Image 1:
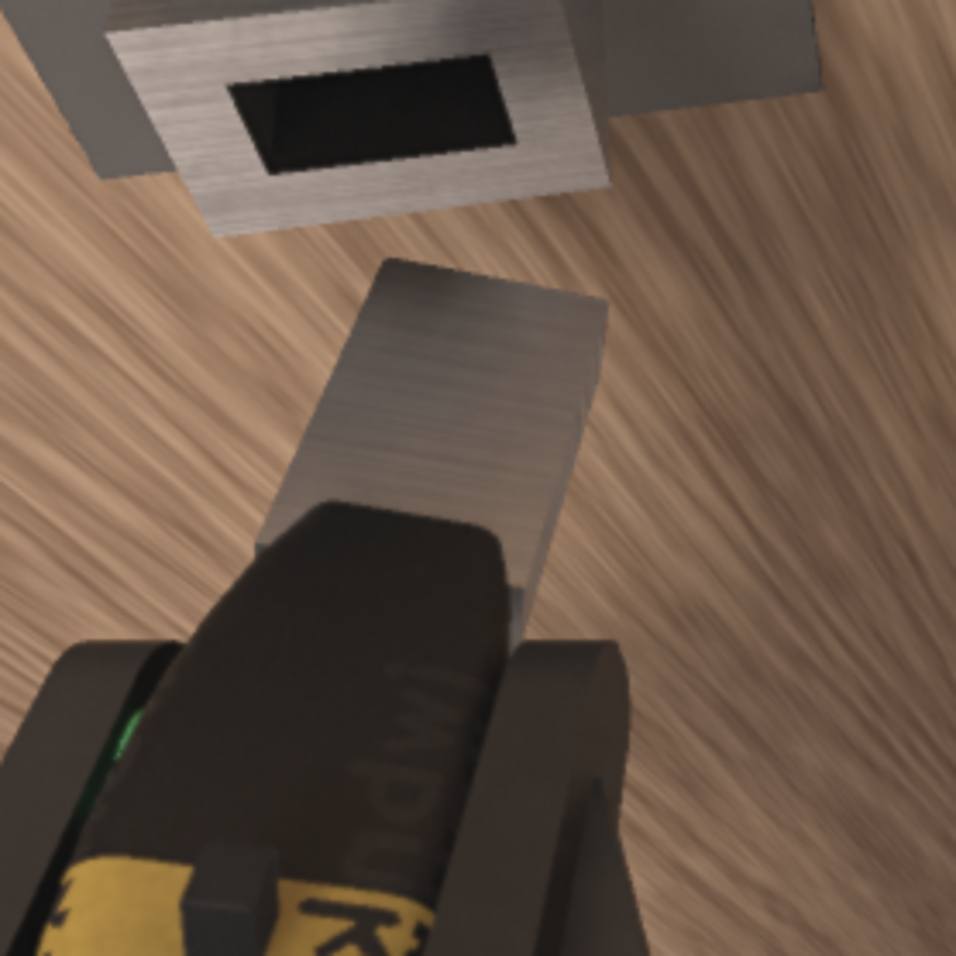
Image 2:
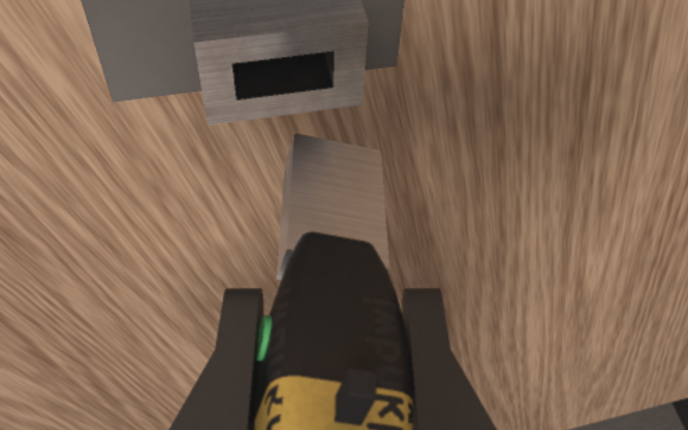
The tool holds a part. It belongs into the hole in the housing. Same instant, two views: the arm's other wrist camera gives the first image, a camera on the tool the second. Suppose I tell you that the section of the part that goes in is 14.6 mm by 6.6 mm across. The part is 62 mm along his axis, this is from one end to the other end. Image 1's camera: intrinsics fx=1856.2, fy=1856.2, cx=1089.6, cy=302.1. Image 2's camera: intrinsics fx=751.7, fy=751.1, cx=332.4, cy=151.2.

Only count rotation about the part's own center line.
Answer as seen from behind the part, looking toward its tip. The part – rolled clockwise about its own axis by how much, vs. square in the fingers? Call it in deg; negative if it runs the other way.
15
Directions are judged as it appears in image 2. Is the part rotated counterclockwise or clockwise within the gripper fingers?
clockwise
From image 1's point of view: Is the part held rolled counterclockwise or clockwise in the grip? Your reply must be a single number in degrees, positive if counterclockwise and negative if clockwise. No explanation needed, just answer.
-15
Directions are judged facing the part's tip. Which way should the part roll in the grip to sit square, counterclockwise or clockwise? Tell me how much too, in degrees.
clockwise, 15°
